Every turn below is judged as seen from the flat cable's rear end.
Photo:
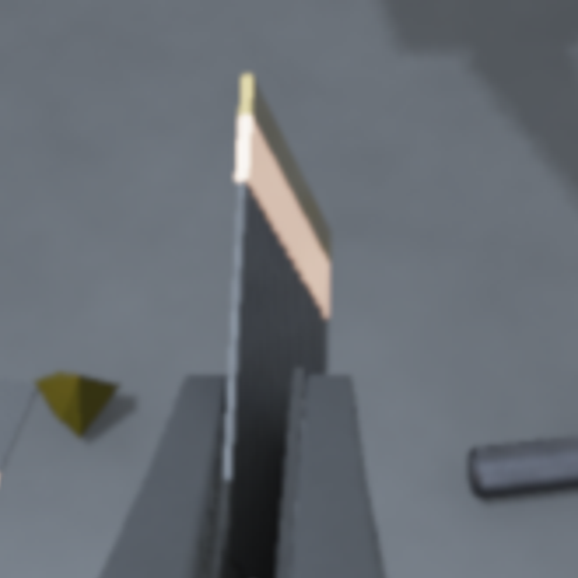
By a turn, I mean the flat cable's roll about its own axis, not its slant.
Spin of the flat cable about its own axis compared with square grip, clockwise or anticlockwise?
Anticlockwise
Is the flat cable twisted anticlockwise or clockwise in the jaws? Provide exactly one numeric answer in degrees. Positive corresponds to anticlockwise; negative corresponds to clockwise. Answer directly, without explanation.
14
